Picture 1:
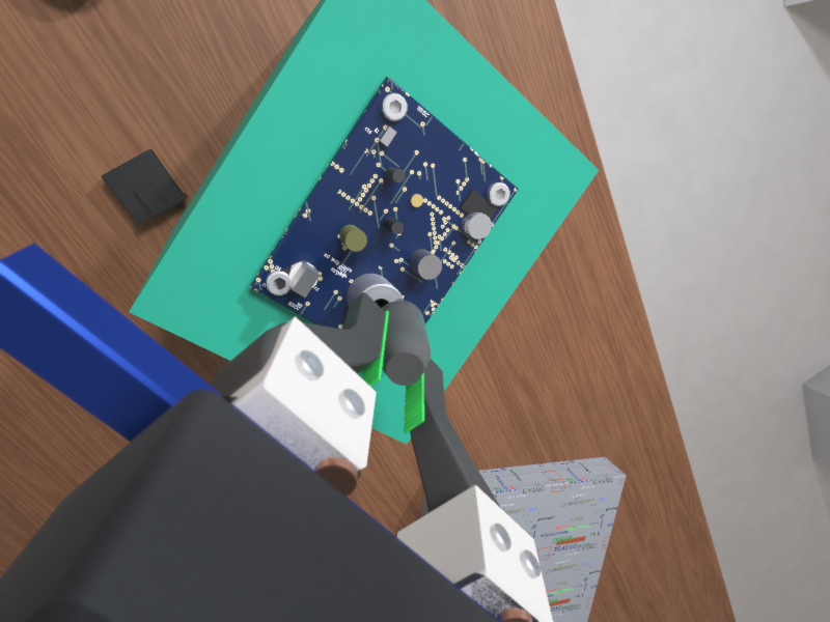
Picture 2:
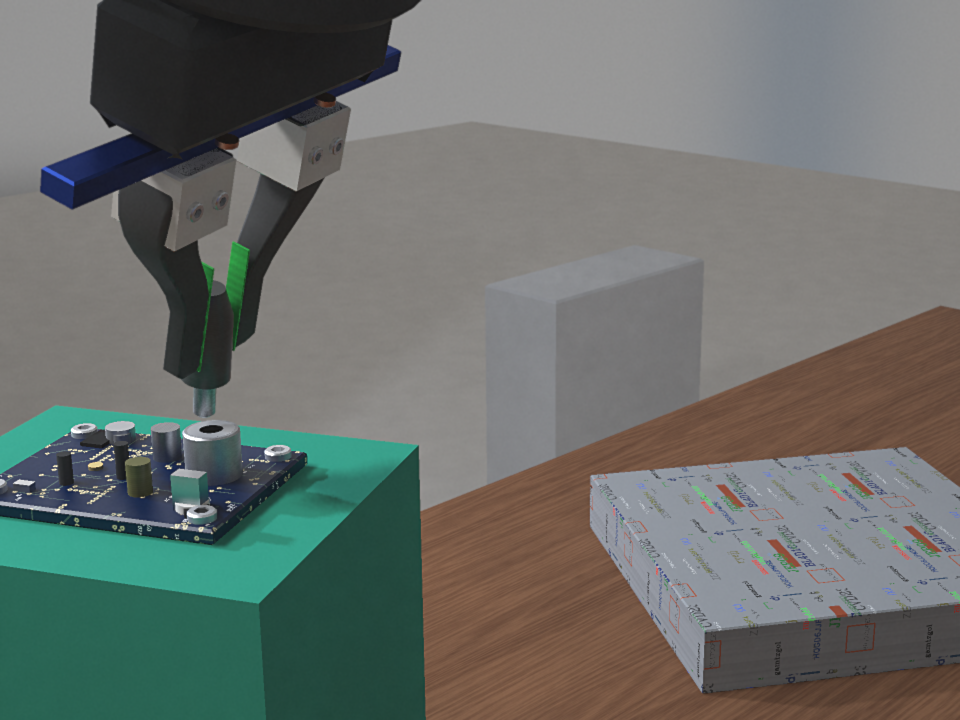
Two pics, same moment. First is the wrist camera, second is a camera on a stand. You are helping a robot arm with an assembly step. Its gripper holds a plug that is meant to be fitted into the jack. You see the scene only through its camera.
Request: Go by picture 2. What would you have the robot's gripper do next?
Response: Tilt the plug's tail end 5.1 degrees to the left and 14.3 degrees further from the camera, pivoting on its tip. Shift the plug 1 mm to the right and 4 mm nearer to the camera. Then push it straight in.
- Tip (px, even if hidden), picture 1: [398, 306]
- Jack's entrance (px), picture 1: [380, 308]
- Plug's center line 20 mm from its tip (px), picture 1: [401, 338]
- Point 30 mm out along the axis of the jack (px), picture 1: [415, 349]
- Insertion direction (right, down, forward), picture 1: [-0.32, -0.31, 0.89]
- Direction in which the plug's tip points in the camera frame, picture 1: [-0.07, -0.38, 0.92]
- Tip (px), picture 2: [204, 413]
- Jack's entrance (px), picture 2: [211, 429]
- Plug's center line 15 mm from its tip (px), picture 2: [206, 361]
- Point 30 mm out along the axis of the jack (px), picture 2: [202, 311]
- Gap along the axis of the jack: 3 mm
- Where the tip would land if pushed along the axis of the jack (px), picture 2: [204, 424]
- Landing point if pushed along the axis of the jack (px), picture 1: [395, 303]

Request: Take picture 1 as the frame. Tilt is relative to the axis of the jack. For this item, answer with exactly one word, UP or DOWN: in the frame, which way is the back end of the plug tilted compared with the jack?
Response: DOWN

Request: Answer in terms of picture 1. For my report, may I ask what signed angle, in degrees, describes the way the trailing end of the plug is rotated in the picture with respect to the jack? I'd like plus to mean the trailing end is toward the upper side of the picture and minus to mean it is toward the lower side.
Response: -3.3°
